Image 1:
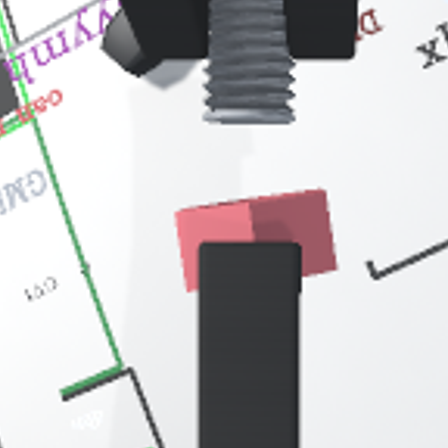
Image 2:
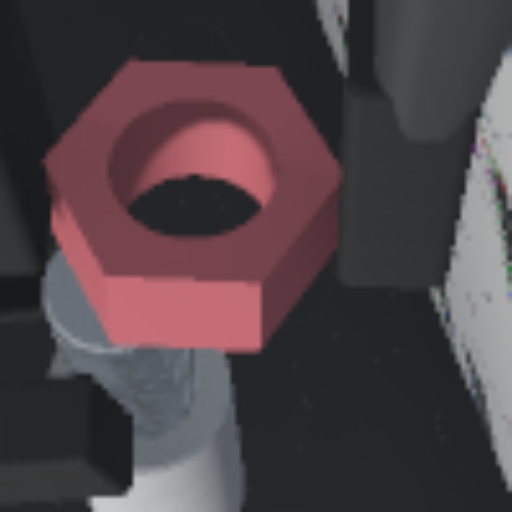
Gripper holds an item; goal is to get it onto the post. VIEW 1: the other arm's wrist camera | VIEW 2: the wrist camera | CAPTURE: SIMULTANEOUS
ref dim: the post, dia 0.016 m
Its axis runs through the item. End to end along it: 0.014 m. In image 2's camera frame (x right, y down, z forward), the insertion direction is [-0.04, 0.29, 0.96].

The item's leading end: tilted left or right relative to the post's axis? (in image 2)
left
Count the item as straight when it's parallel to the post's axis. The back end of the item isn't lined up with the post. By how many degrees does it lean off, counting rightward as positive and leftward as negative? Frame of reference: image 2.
+4°
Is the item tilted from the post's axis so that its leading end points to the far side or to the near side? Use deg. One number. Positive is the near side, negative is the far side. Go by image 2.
8
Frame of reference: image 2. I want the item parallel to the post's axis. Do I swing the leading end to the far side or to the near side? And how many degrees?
far side, 8°
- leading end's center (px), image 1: (251, 199)
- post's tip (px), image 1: (248, 121)
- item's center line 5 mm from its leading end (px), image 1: (255, 228)
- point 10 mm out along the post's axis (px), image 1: (247, 182)
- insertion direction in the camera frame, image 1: [0.01, -1.00, 0.08]
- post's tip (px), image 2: (110, 285)
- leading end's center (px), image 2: (194, 241)
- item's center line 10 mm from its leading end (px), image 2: (193, 187)
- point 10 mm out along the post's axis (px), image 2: (101, 250)
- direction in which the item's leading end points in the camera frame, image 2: [-0.08, 0.44, 0.89]
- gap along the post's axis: 12.8 mm
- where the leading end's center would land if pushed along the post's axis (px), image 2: (201, 286)
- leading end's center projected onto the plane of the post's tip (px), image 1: (252, 126)
